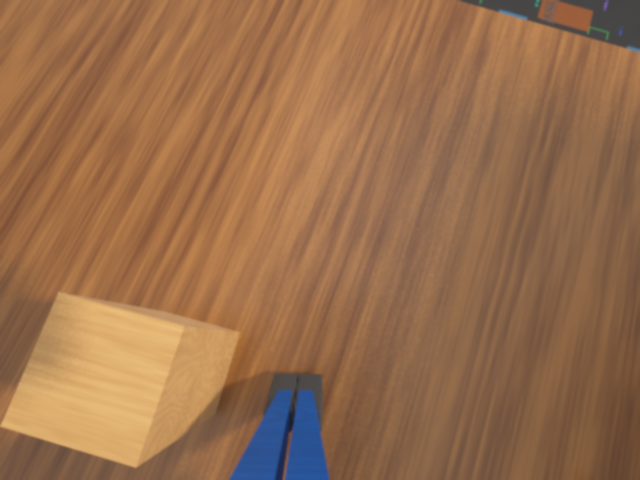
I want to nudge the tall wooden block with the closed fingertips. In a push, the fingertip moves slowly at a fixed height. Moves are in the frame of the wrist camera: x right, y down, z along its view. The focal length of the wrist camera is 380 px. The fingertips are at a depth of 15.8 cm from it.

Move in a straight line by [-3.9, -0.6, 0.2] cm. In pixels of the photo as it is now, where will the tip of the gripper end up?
[205, 366]

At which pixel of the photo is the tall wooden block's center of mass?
[153, 366]

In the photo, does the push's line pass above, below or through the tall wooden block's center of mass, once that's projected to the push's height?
Through it

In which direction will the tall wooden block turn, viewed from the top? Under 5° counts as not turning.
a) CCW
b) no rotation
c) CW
b

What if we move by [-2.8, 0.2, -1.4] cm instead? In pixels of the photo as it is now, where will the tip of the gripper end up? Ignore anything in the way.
[221, 401]
